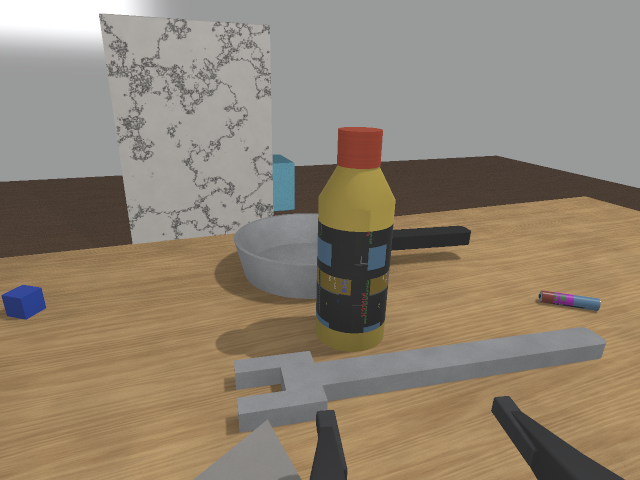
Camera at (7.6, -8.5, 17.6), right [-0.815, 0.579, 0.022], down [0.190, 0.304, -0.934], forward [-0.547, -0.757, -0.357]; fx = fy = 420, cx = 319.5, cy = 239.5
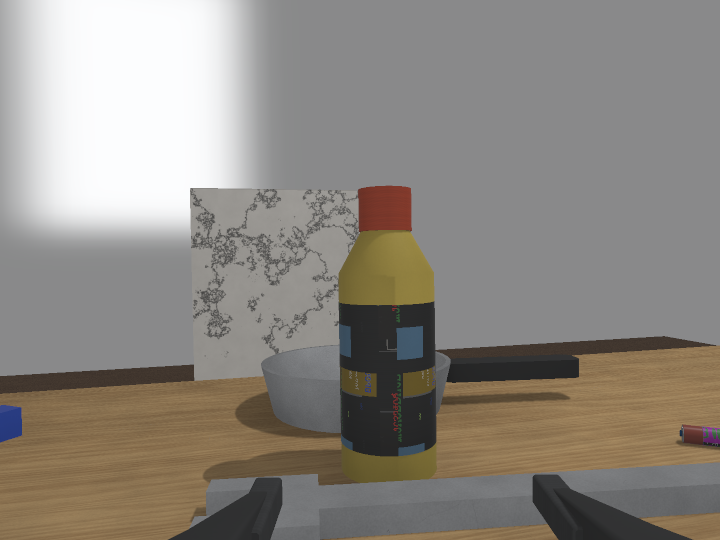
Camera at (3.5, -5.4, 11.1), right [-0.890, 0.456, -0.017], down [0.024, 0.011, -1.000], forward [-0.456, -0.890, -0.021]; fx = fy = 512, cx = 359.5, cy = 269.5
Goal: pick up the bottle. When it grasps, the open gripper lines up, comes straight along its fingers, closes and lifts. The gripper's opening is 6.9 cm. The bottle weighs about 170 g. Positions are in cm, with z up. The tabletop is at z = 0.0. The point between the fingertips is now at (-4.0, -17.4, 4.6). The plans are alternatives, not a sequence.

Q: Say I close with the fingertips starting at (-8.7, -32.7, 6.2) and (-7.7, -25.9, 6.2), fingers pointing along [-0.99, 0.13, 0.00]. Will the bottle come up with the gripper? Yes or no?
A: No

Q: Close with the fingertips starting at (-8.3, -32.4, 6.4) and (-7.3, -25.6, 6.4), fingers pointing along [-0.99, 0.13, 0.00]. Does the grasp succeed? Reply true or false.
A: false

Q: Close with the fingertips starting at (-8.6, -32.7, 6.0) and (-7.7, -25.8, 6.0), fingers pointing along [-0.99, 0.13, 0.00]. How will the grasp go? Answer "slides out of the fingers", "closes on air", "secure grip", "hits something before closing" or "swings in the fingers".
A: slides out of the fingers
